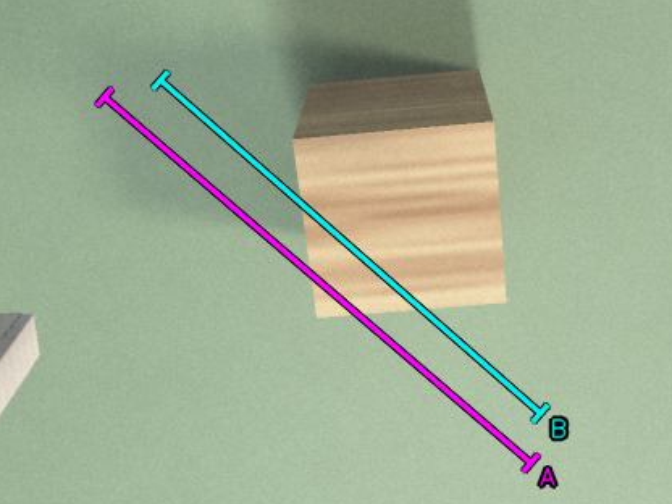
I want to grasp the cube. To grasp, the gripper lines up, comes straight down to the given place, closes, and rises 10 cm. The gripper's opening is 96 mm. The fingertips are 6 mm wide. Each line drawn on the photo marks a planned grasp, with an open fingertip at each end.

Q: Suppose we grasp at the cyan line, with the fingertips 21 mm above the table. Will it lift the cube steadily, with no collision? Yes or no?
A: No
